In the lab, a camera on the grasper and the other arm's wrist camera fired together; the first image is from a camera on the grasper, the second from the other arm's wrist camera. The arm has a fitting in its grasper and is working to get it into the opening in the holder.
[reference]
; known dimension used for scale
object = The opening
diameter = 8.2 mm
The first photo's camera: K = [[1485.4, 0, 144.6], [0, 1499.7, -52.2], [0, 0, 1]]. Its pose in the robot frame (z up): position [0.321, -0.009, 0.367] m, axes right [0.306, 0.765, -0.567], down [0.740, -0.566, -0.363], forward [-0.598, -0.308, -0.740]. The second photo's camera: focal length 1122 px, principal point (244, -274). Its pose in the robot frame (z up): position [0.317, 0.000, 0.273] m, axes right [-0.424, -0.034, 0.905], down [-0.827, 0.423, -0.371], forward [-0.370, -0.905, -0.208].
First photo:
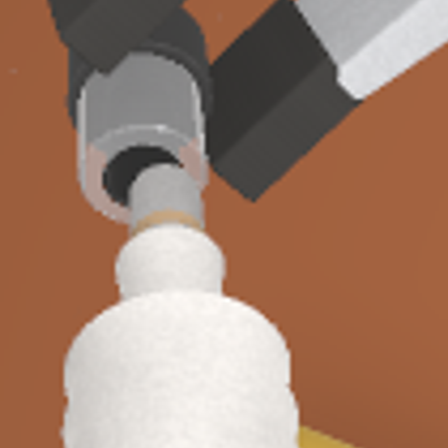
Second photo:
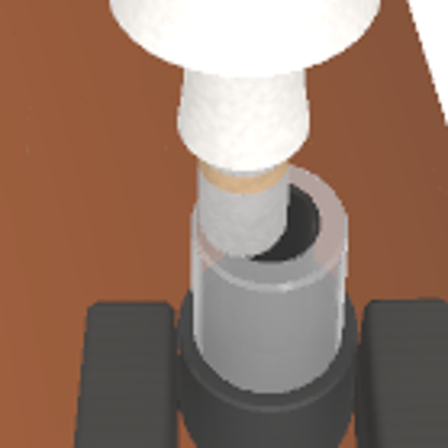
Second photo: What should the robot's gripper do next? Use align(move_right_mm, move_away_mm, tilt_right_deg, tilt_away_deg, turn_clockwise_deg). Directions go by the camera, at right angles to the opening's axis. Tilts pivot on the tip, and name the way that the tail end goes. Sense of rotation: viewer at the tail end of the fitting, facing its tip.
align(2.4, 0.9, 0, 0, 0)
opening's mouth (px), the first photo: (143, 178)
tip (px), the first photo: (164, 188)
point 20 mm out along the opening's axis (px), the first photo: (150, 311)
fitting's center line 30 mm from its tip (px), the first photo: (179, 401)
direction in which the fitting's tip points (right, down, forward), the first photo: [-0.03, -0.51, 0.86]
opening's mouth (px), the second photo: (269, 219)
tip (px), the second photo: (242, 225)
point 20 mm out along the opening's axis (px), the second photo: (273, 44)
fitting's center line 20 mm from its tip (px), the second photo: (244, 48)
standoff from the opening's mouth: 0.3 mm
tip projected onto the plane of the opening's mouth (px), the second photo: (242, 227)
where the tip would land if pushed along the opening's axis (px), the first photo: (164, 186)
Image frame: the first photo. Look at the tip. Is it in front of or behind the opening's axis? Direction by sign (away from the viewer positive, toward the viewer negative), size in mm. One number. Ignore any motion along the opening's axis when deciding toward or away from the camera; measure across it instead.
1.3
